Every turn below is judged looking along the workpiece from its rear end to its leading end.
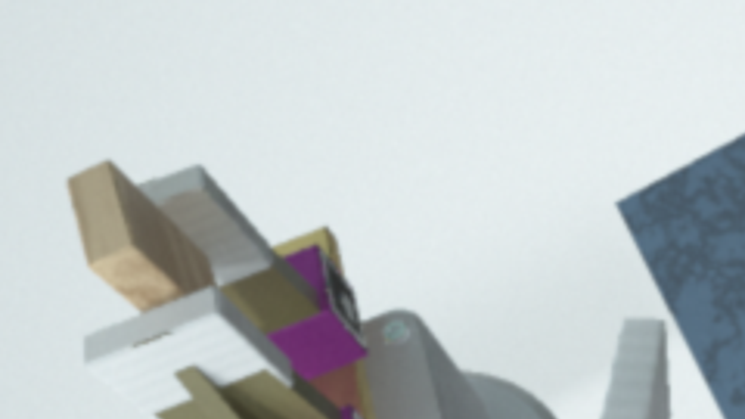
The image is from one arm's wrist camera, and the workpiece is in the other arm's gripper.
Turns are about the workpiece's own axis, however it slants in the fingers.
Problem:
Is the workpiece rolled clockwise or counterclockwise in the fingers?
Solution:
clockwise
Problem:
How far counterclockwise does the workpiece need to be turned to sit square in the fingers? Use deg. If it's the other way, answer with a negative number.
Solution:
8
